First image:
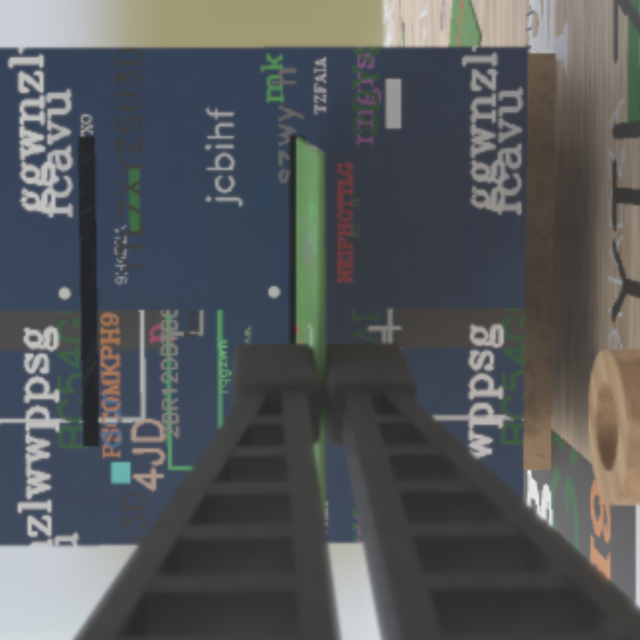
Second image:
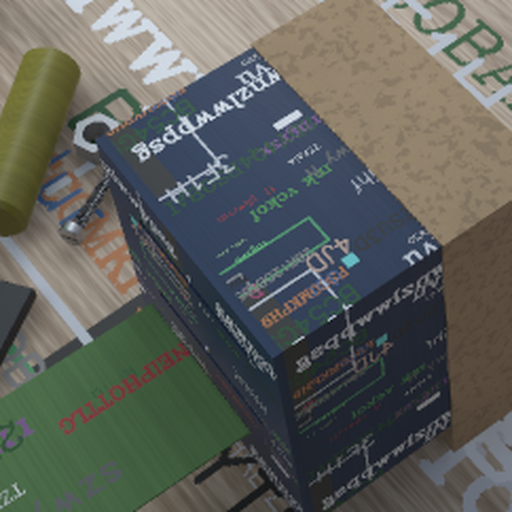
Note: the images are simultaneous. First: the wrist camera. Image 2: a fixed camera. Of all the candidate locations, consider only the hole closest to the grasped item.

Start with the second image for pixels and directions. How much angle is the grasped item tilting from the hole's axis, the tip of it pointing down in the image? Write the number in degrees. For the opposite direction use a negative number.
0

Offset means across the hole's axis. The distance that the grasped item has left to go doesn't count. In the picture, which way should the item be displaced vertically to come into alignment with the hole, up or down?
Up

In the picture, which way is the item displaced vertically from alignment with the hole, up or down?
Down

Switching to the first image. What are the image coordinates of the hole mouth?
(298, 291)

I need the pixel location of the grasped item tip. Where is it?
(298, 290)

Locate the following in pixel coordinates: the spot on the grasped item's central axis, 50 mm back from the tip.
(309, 336)

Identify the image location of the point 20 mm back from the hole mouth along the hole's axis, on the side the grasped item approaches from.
(301, 307)

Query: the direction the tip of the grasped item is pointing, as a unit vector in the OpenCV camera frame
[-0.01, -0.08, 1.00]

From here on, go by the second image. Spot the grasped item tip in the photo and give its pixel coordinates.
(199, 365)

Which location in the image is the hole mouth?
(210, 356)

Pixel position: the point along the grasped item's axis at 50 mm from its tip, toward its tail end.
(51, 463)

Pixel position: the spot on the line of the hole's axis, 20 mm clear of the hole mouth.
(152, 394)

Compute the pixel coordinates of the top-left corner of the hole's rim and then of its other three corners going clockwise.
(159, 289), (262, 422), (263, 427), (161, 295)

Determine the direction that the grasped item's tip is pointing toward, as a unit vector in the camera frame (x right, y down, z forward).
[0.81, -0.47, 0.35]

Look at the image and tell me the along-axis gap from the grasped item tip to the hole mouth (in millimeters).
4.0 mm

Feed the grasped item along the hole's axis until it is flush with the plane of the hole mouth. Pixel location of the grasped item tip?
(211, 358)

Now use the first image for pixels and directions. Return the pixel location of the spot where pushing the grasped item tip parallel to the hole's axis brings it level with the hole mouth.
(298, 287)
